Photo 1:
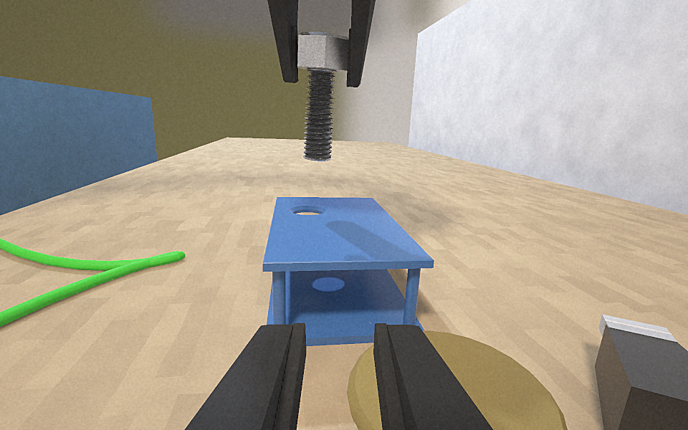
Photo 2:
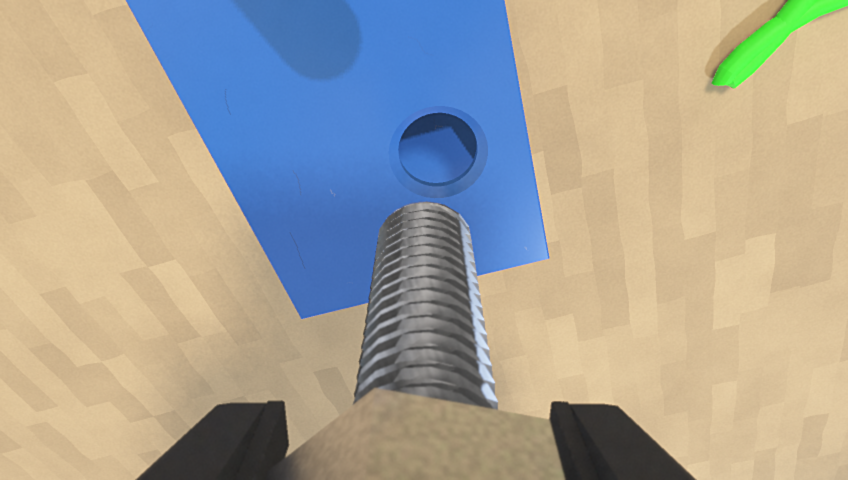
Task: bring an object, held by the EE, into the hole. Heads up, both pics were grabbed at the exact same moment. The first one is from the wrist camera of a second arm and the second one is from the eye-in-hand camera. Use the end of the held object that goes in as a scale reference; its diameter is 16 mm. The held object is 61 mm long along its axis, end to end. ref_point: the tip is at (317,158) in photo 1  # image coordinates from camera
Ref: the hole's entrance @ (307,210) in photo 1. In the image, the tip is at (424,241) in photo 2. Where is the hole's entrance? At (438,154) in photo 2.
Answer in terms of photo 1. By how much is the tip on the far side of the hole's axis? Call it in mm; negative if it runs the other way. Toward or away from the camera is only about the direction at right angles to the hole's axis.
1.6

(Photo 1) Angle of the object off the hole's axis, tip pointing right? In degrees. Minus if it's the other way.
-2

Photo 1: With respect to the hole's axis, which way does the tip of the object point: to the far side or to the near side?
far side

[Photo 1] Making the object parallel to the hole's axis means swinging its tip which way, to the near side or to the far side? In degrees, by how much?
near side, 4 degrees
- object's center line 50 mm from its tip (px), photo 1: (322,60)
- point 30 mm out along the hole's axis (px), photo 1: (308,157)
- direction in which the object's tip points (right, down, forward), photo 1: [-0.08, 0.94, 0.32]
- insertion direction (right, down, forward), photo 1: [-0.04, 0.96, 0.26]
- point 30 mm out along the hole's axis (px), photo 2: (451,230)
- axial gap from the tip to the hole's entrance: 29.1 mm
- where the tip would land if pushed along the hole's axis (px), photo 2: (418,166)
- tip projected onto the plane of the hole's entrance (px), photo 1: (316,209)

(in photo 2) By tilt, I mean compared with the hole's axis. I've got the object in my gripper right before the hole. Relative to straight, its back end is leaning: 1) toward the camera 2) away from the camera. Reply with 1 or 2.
1
